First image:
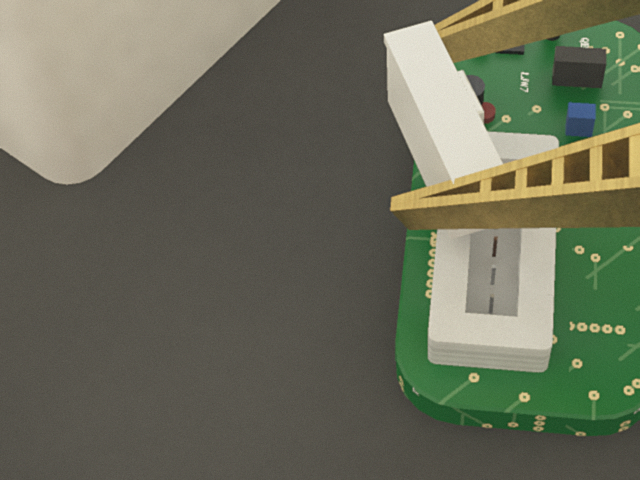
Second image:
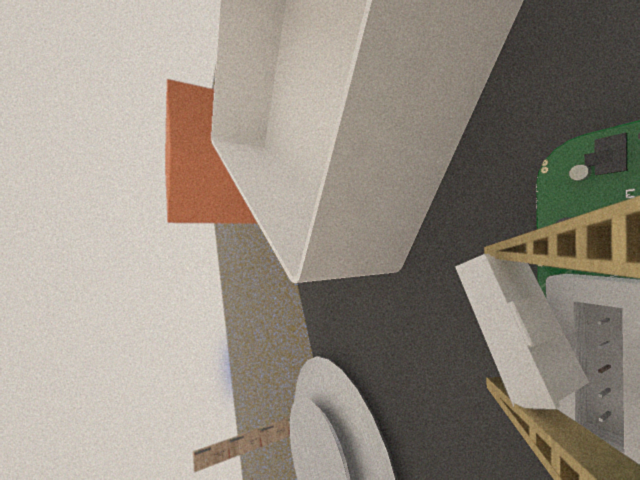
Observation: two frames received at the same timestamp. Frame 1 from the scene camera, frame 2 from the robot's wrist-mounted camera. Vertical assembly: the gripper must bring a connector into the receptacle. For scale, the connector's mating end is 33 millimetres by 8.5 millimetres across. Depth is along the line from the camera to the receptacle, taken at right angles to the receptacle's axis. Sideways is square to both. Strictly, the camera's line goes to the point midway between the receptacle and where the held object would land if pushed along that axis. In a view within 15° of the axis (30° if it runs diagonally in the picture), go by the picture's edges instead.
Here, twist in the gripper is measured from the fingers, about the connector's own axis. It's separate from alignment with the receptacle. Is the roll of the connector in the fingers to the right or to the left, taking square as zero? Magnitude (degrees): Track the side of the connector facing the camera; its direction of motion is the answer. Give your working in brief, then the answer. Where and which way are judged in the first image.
Across its leading end, its midline runs from [418, 168] to [462, 155]
Square in the fingers, that would run from [416, 160] to [463, 163]
So it's rolled about 25° to the right
Answer: 25° right

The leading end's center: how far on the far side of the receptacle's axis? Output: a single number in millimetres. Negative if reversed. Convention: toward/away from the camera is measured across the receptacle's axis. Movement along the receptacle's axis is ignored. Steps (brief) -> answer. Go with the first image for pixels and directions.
The first image: leading end at [440, 162], receptacle at [496, 233]
The second image: leading end at [537, 316], receptacle at [597, 373]
Let g be the gap along the axis, d the offset away from the first image's camera, and s the offset to the right in the first image
s ≈ -10.9 mm
In the first image it looks 11.9 mm out along the axis: 0.55 g + 0.83 d + 0.03 s = 11.9
In the second image it looks -0.2 mm out along the axis: 0.43 g - 0.69 d - 0.58 s = -0.2
Solving: g = 4.1 mm, d = 12.0 mm
Answer: +12.0

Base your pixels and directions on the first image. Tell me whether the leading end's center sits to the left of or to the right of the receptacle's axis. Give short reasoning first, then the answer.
Leading end at [440, 162], receptacle at [496, 233]
Gap along the axis ≈ 4.1 mm
Pushed straight in, it lands at [439, 175]
Its miss has a component of 60.2 px to the left
Scale that way ≈ 5.54 px/mm
Offset = 60.2 / 5.54 = 10.9 mm
Answer: left

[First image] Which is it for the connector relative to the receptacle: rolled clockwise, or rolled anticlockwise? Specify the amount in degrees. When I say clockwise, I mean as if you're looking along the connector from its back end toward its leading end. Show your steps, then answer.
Across its leading end, its midline runs from [418, 168] to [462, 155]
Matched to the receptacle, that would run from [416, 160] to [463, 163]
So it's rolled about 25° anticlockwise
Answer: 25° anticlockwise

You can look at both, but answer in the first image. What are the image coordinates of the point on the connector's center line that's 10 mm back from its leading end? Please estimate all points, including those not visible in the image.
[441, 128]

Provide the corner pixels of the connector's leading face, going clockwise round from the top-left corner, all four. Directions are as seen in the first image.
[388, 101], [430, 89], [496, 226], [450, 240]

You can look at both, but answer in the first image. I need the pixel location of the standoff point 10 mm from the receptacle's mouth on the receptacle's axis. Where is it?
[499, 201]

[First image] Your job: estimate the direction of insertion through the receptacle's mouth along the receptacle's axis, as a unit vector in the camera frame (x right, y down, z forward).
[0.05, 0.54, 0.84]

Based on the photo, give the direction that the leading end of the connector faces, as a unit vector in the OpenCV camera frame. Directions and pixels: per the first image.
[0.05, 0.54, 0.84]

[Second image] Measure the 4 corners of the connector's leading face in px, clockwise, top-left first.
[495, 264], [523, 253], [589, 382], [551, 383]

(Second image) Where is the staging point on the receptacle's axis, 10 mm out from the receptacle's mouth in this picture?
[579, 383]

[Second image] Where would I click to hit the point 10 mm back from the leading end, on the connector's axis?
[517, 322]

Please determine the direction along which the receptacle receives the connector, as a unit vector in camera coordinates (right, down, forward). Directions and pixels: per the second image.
[0.87, -0.02, 0.49]

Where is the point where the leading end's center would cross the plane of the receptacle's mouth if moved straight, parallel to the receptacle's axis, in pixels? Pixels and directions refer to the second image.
[544, 314]
